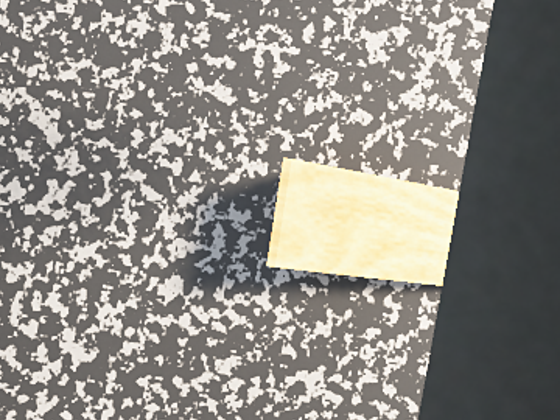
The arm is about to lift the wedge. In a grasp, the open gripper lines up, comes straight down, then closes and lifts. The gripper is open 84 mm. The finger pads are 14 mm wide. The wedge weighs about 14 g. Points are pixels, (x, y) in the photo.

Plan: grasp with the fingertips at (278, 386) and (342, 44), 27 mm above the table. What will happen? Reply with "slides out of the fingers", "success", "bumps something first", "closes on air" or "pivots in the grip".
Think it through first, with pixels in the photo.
Way in: clear.
The fingers overlap it by 4 mm from their tips.
Width at the pads: 25 mm
Once gripped, the pads press on it head-on.
Weight: about 14 g
Center of mass: (359, 224), 14 mm horizontally from the middle of where it's gripped
The pads can hold that.
Answer: success
